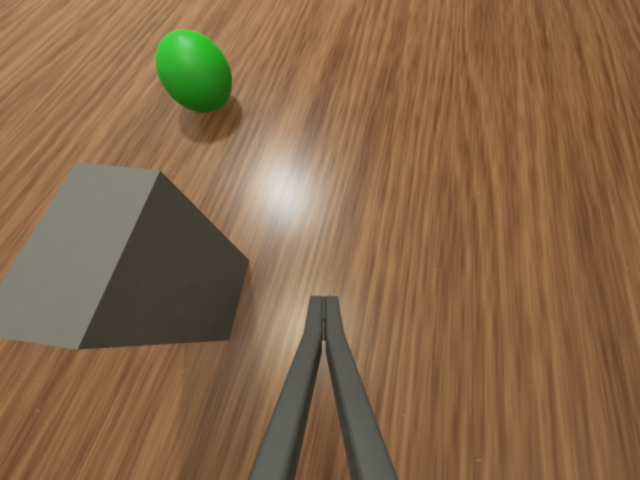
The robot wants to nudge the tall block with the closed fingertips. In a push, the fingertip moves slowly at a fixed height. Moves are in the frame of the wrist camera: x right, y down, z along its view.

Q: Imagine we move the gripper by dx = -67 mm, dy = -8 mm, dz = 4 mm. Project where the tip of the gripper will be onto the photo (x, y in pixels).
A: [220, 292]

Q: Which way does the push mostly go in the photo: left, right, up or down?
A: left

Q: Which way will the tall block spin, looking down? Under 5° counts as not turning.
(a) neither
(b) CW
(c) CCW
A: a

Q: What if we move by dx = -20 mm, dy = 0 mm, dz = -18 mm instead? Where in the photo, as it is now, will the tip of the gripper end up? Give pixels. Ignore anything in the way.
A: [289, 315]

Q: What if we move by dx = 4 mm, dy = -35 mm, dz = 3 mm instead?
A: [330, 251]
